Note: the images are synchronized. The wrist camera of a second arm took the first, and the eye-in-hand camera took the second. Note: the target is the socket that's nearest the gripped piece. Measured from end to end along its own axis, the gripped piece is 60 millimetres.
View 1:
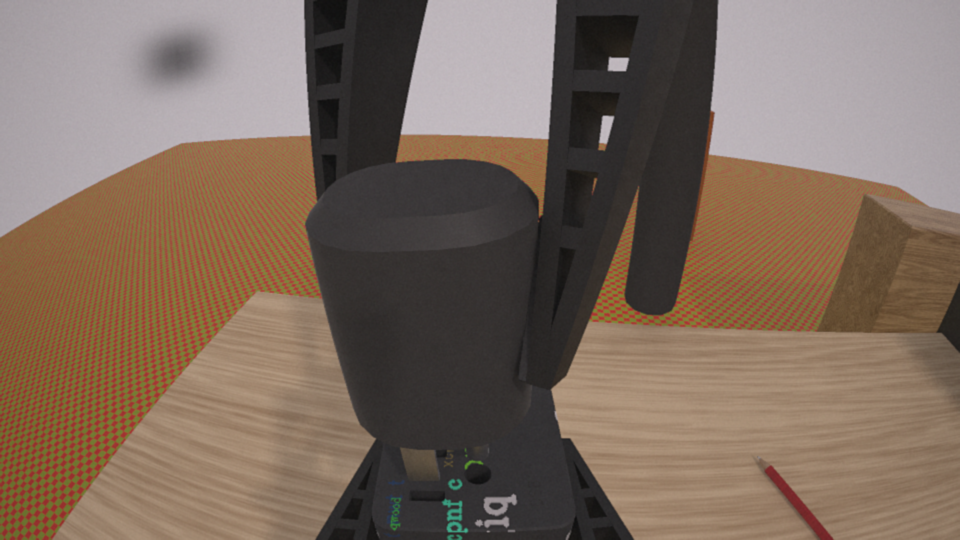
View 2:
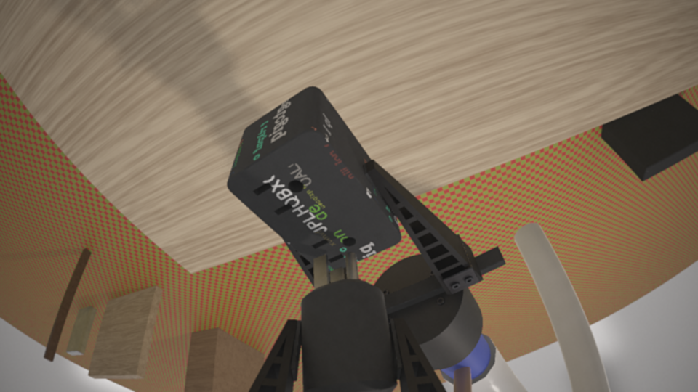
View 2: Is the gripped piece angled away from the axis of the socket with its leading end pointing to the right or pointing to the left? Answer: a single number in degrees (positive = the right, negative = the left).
0
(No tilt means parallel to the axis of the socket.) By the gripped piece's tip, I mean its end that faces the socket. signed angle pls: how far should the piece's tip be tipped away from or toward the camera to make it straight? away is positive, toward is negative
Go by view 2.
+5°
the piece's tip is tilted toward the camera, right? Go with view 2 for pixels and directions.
yes
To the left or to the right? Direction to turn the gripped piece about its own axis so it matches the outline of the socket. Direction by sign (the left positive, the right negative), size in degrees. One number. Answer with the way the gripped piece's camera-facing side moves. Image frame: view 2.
0
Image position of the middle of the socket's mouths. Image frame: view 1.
(451, 473)
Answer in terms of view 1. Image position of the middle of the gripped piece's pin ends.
(450, 454)
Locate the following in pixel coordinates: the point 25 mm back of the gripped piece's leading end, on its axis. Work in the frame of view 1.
(439, 371)
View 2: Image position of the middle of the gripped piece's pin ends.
(338, 259)
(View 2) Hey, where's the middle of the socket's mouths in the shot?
(337, 247)
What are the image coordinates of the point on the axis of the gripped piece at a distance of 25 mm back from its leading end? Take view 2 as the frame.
(343, 311)
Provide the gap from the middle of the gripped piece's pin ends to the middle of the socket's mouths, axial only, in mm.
6.9 mm
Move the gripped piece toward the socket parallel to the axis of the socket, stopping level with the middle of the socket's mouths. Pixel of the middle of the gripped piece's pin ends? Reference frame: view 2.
(337, 247)
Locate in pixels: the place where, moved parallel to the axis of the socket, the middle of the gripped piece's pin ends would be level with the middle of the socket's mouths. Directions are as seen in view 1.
(451, 473)
